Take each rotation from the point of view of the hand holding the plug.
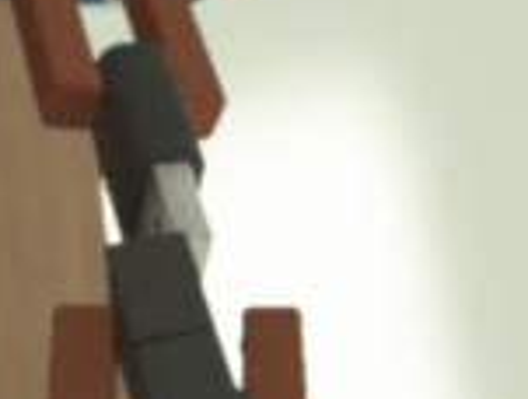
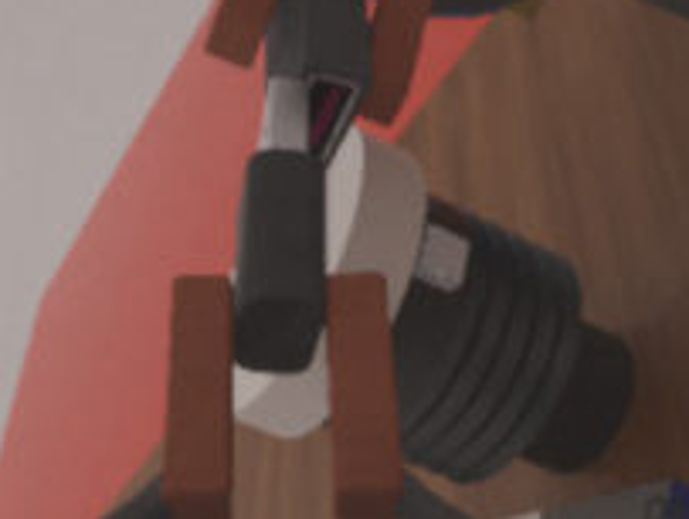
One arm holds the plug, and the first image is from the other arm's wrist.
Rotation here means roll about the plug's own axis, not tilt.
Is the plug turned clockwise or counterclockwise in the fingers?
clockwise
